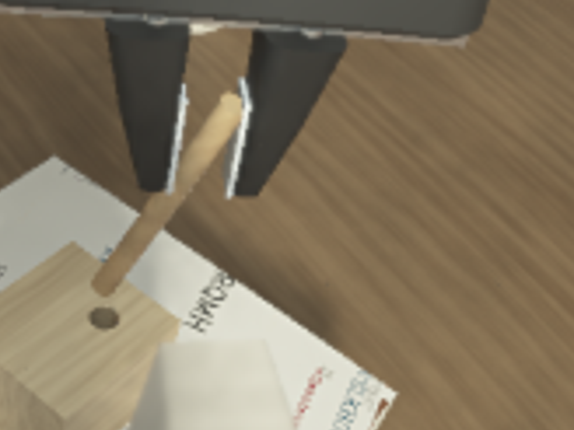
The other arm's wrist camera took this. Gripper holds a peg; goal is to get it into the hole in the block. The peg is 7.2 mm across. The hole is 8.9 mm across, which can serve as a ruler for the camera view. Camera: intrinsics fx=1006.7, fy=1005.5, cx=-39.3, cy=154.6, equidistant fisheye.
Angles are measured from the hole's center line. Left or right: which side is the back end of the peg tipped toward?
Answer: Right
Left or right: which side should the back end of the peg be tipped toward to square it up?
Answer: Left
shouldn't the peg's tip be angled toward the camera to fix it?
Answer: yes
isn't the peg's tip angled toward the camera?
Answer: no
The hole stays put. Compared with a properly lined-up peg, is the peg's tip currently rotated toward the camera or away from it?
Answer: The tip is rotated 2.5° away from the camera.
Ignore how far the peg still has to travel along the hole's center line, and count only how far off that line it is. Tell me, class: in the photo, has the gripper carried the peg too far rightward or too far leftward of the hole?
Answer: It has carried it too far leftward.
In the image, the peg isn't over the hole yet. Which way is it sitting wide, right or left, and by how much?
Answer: Left, 2.1 mm
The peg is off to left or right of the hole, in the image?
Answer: Left
